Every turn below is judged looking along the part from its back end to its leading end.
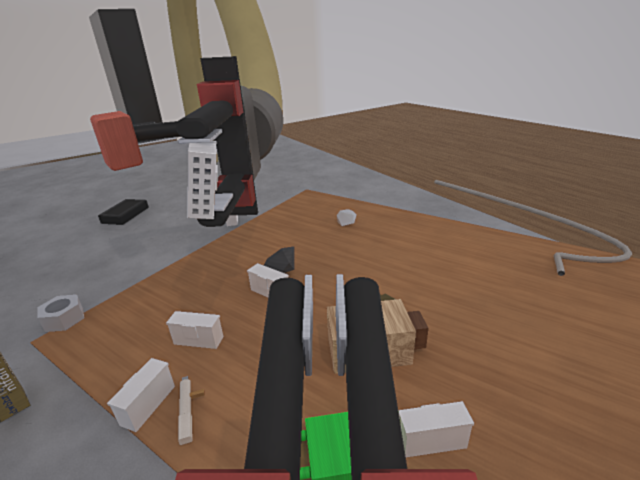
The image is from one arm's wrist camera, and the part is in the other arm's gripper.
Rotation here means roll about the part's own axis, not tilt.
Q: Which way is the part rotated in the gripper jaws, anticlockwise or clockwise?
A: anticlockwise
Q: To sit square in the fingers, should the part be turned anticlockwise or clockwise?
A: clockwise
